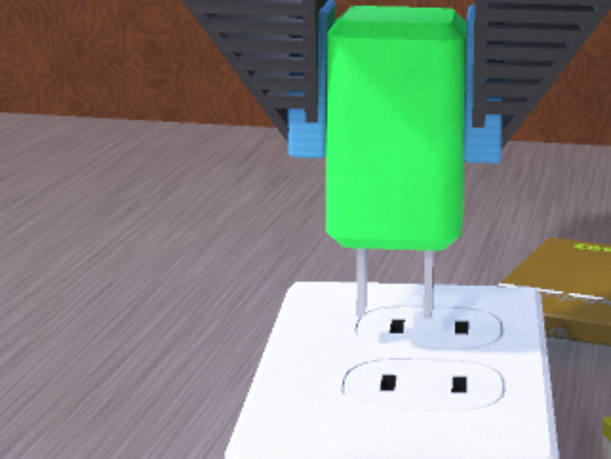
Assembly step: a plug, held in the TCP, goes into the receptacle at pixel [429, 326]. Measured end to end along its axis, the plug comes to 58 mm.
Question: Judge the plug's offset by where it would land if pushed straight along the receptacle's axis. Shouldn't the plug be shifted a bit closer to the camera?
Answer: No
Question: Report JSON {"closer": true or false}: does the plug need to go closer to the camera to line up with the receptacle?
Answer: {"closer": false}
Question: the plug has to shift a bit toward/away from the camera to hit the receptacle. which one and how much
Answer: away, 8.1 mm
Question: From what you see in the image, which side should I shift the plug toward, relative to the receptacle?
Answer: The right
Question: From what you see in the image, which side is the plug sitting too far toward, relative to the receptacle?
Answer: The left
